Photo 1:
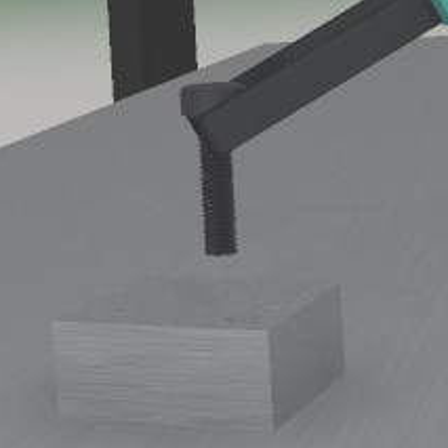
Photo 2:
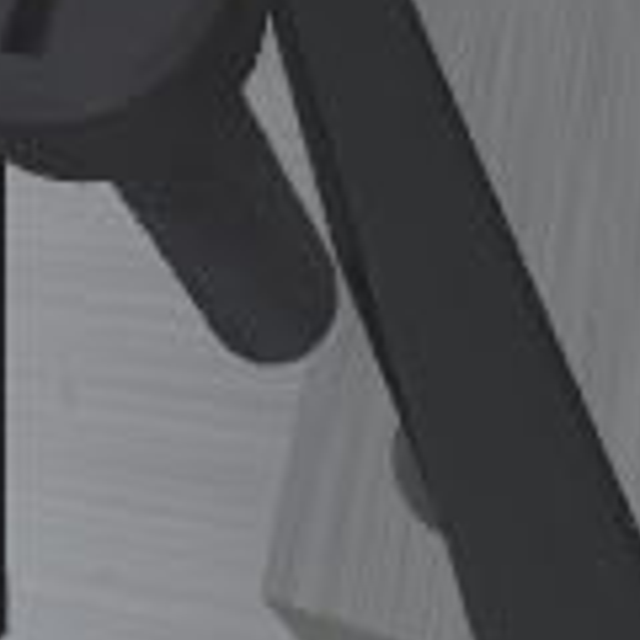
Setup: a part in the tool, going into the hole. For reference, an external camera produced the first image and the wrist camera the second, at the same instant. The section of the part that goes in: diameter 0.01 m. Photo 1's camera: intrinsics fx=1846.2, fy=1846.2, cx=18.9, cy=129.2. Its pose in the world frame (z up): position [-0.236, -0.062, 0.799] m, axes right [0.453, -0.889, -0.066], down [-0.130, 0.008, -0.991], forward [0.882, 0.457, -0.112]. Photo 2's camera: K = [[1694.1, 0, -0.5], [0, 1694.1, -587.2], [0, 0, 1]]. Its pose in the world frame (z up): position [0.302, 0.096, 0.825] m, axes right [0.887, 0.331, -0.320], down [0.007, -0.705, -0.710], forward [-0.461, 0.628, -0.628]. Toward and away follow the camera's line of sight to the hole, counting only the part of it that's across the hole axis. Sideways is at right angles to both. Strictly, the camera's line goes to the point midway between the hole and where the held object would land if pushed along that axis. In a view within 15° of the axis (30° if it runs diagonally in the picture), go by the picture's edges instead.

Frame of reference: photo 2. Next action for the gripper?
Move the part 6.6 mm right and 8.1 mm closer to the camera. Then slide it straight in.
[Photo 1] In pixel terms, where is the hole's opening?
(242, 319)
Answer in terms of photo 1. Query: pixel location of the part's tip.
(221, 253)
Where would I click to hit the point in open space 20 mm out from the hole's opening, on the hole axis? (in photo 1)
(239, 253)
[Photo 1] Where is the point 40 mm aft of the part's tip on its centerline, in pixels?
(213, 117)
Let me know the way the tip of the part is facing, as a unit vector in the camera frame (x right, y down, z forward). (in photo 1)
[0.07, 0.99, 0.12]
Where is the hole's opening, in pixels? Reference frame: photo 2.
(461, 461)
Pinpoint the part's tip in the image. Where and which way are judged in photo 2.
(272, 293)
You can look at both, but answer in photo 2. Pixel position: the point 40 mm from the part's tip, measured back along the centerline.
(109, 24)
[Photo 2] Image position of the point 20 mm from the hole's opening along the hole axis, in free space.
(417, 367)
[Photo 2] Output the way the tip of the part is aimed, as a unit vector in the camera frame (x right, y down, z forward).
[0.33, 0.71, 0.63]
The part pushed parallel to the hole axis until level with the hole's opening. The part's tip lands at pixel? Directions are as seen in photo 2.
(333, 400)
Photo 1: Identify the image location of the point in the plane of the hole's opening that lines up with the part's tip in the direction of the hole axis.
(225, 326)
